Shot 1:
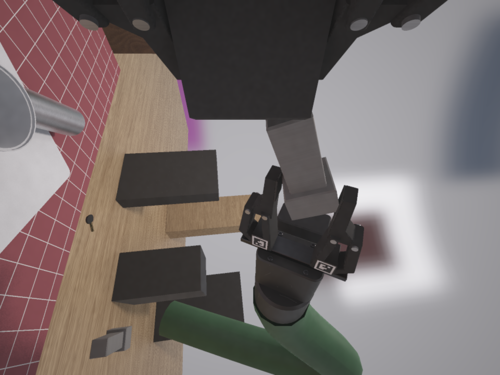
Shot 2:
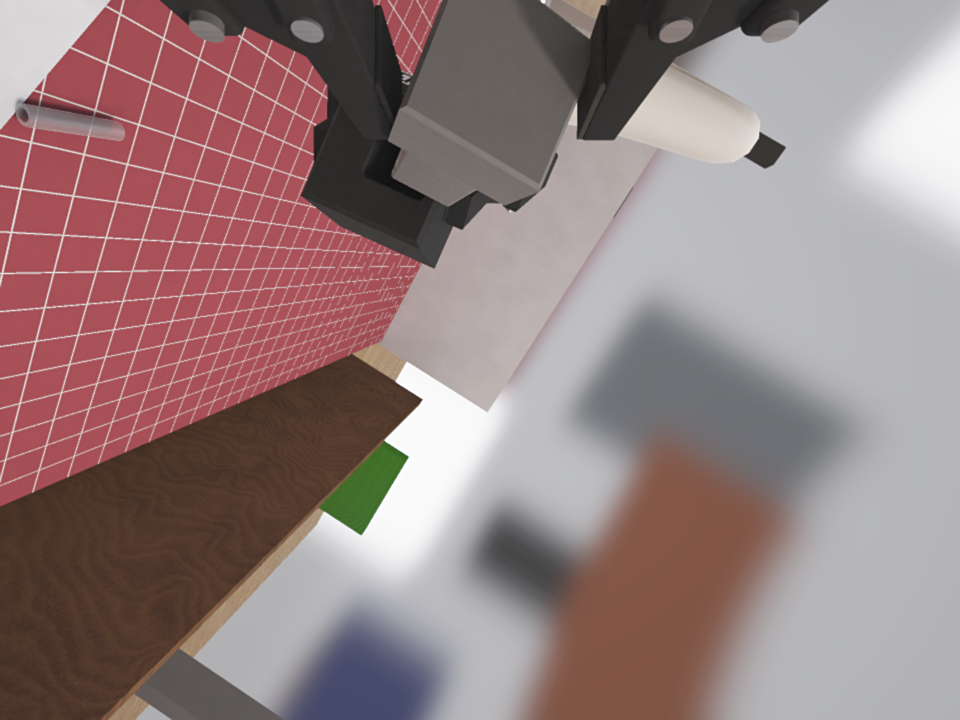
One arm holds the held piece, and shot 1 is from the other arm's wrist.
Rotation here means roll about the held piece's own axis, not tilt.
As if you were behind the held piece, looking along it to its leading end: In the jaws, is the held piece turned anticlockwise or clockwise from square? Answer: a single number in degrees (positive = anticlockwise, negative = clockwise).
-23.6
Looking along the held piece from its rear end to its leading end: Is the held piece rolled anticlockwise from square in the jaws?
No
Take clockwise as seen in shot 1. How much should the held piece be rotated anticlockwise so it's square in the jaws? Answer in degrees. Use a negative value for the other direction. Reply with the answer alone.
-23.6
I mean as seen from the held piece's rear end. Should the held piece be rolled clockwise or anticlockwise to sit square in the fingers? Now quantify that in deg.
Anticlockwise, 23.6°
